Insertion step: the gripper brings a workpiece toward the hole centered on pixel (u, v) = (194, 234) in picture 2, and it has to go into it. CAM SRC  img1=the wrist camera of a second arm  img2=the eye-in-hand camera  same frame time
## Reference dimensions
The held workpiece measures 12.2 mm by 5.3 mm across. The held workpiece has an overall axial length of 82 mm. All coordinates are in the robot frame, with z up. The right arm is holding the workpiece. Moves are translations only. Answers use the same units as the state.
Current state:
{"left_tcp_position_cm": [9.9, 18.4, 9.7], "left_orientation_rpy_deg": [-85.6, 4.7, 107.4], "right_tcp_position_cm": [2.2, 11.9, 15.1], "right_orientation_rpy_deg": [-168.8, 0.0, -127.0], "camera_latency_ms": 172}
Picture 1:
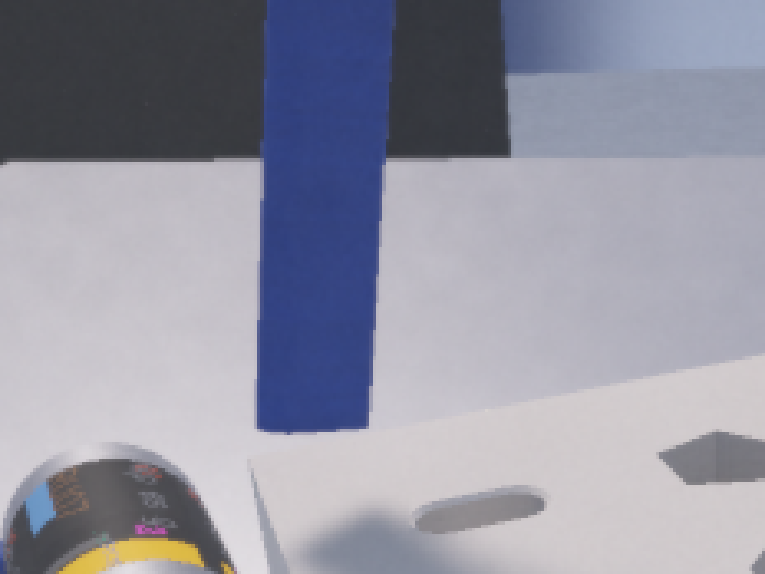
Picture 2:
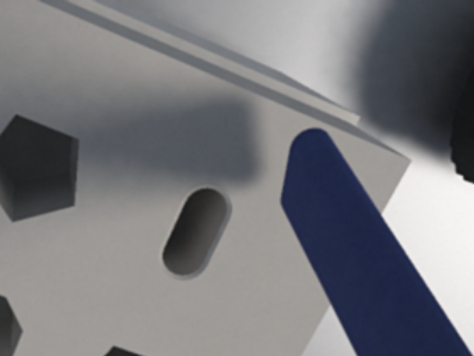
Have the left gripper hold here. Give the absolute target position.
[9.9, 18.4, 9.7]
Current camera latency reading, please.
172 ms
